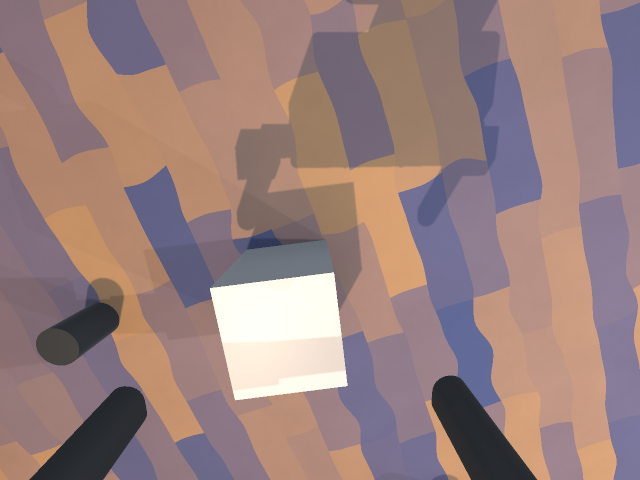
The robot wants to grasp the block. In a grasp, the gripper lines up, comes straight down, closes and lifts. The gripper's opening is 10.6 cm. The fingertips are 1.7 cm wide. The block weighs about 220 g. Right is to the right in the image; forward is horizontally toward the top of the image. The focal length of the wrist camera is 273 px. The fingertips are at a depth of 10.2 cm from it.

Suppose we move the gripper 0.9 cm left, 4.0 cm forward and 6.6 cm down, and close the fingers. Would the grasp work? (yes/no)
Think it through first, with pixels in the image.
Open fingertips: (190, 252) and (374, 248)
Their height above the table: 3.5 cm
Way in: clear.
The fingers overlap it by 3.6 cm from their tips.
They meet a corner or a slope.
That's too steep for friction to hold.
Answer: no

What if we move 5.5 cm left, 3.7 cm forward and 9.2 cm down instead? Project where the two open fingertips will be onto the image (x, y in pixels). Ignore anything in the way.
(137, 248) and (297, 245)

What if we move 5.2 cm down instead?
(202, 329) and (391, 323)

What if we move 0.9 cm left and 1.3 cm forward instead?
(117, 373) and (410, 364)

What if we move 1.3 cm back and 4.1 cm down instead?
(196, 364) and (396, 357)

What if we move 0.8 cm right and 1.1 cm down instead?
(182, 382) and (438, 374)

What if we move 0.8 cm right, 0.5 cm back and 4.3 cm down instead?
(211, 346) and (410, 340)
